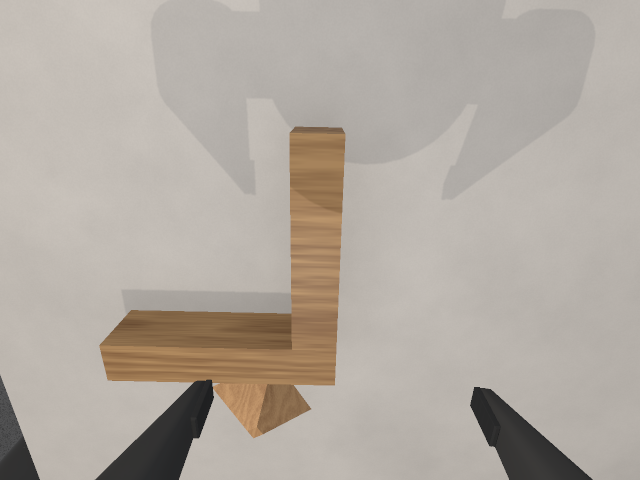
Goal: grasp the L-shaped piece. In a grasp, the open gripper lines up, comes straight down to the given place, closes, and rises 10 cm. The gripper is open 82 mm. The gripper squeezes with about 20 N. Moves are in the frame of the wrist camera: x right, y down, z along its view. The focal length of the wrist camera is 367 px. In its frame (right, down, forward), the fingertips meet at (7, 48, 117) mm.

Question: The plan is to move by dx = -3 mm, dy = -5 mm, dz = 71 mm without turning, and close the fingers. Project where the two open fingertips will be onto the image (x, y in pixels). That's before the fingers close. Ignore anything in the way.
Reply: (247, 322) and (408, 326)

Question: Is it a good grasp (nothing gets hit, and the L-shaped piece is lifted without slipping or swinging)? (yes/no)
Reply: yes

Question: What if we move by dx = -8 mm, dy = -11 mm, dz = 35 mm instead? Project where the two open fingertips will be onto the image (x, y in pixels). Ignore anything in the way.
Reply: (217, 328) and (416, 333)

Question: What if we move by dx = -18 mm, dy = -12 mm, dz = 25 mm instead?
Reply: (185, 330) and (398, 336)
